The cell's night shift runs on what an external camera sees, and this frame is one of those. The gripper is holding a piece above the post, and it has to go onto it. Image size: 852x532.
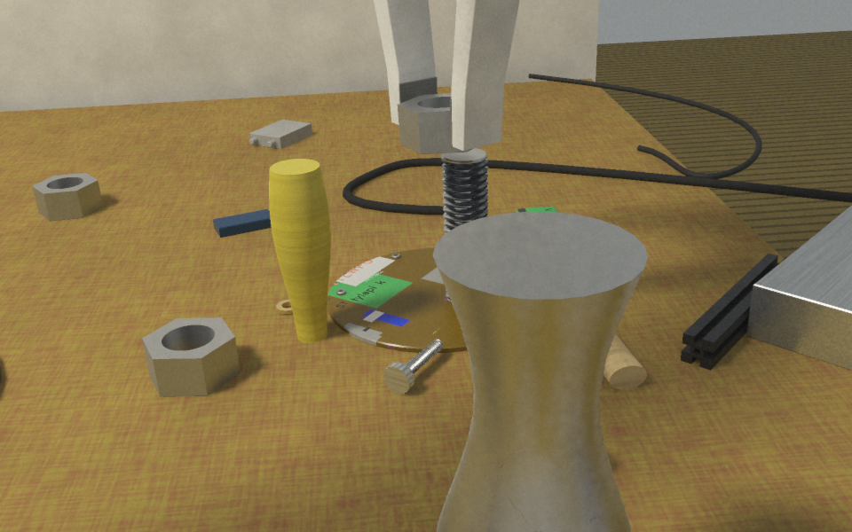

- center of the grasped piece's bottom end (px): [444, 142]
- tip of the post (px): [464, 154]
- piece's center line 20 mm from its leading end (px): [442, 102]
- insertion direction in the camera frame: [0.04, 0.90, 0.42]
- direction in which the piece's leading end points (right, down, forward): [0.06, 0.92, 0.39]
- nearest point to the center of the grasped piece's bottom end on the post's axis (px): [464, 139]
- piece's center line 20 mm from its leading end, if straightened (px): [443, 103]
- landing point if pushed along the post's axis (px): [445, 157]
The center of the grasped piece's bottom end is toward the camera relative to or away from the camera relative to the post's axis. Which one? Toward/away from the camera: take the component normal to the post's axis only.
toward
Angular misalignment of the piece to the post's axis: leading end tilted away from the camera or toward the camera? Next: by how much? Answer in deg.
toward, 2°
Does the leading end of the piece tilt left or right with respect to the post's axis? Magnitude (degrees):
right, 2°
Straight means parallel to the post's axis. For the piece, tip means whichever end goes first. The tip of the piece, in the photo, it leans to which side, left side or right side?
right
